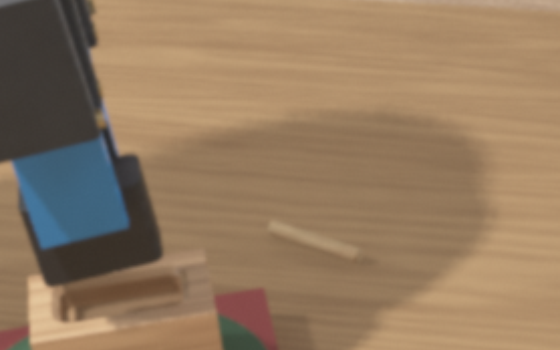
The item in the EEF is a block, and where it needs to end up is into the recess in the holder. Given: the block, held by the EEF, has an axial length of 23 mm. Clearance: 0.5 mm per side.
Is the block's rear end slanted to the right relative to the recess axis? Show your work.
Leading end at (103, 258)
10 mm back along its center line: (92, 226)
If it were straight, that would be at (96, 225)
The difference has a component of 3.9 px to the left
At about 3.95 px/mm, that's 3.9 / 3.95 = 1.0 mm
Its rear end leans asin(1.0 / 10) = 6° that way, so its leading end points to the right
=> no
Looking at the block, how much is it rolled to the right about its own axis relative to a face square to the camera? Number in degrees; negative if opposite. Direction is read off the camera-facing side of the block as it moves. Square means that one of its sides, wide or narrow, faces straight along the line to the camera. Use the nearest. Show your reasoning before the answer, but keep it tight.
Across its leading end, its midline runs from (43, 272) to (162, 244)
Square to the camera, that would run from (44, 276) to (161, 240)
So it's rolled about 7° to the left
=> -7
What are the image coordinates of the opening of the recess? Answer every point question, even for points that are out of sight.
(119, 293)
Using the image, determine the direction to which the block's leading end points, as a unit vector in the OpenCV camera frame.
[0.21, 0.78, 0.58]
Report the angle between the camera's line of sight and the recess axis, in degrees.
59°
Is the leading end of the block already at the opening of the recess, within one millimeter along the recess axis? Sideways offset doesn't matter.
no
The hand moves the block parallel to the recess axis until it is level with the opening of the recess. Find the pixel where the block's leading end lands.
(110, 294)
